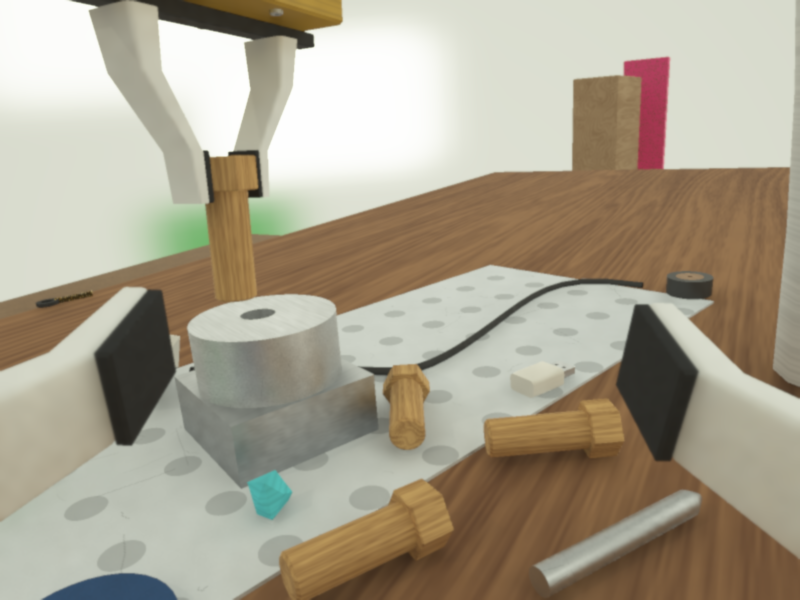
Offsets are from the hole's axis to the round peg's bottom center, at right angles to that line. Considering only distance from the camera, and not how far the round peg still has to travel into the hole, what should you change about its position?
Move it farther from the camera

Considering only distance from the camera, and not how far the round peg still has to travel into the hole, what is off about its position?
It is too close to the camera

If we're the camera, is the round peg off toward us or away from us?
toward us

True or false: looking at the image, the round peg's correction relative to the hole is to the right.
True

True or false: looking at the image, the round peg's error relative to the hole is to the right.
False

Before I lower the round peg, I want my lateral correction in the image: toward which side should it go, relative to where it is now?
The right.

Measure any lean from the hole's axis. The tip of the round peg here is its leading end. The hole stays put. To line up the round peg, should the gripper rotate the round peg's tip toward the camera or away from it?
Rotate the tip 3° away from the camera.

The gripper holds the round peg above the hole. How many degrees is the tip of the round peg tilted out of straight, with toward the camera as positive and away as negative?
+3°

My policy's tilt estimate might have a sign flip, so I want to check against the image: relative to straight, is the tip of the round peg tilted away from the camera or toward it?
The tip is tilted toward the camera.

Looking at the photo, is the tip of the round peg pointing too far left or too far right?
It's pointing too far left.

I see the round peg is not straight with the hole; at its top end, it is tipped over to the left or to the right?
It is tipped to the right.
